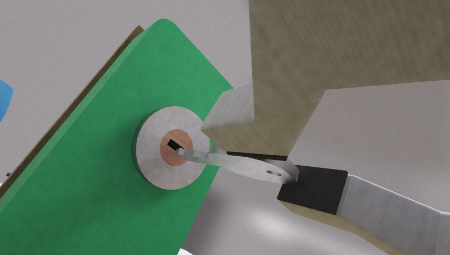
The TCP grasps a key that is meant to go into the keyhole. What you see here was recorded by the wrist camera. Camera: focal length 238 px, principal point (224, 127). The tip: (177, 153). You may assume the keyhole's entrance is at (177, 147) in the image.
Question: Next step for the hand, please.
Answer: Tilt the key's back end 10 degrees closer to the camera, pivoting on its tip. Twist it 8 degrees clockwise, as seen from its back end. Move the key 2 mm up in the image and 1 mm farther from the camera. Then slide it straight in.
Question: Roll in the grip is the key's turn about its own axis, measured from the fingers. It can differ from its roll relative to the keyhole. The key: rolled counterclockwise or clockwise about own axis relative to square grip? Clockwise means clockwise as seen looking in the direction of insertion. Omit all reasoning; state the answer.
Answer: counterclockwise
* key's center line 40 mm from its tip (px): (277, 167)
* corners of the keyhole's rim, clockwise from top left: (170, 138), (186, 150), (183, 156), (166, 144)
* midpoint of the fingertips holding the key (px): (262, 160)
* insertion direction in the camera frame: [-0.66, 0.01, 0.75]
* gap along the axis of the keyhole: 3 mm
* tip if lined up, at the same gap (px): (181, 148)
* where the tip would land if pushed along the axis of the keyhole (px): (173, 153)
